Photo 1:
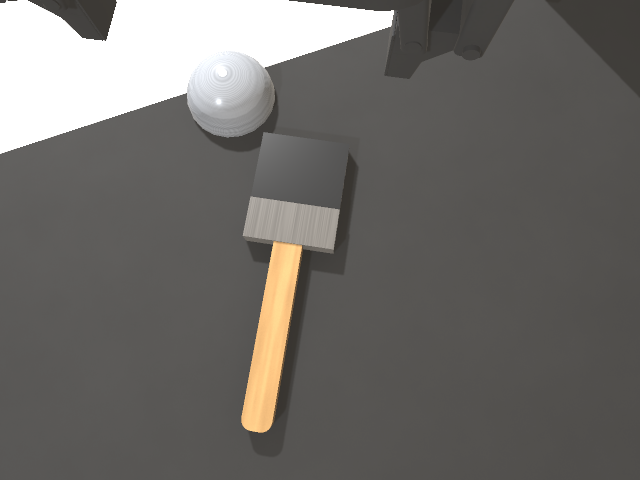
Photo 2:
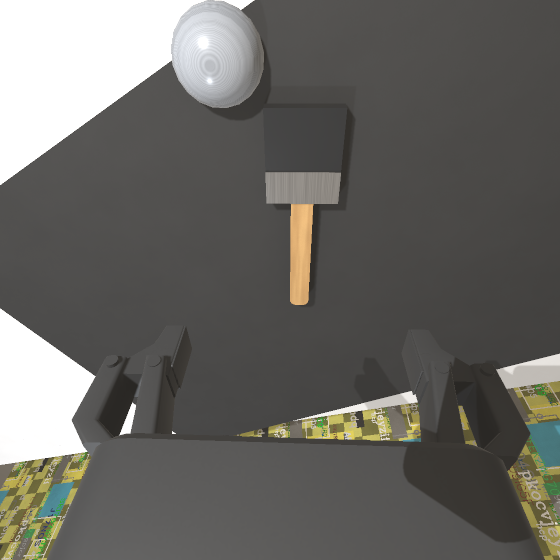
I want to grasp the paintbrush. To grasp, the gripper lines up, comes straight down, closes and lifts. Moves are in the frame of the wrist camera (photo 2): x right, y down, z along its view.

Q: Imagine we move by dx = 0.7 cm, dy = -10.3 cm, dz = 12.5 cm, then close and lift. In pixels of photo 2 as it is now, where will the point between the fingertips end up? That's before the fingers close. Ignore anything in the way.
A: (297, 173)

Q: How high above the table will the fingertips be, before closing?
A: 1.6 cm

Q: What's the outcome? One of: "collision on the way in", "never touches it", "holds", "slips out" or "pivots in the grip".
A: never touches it
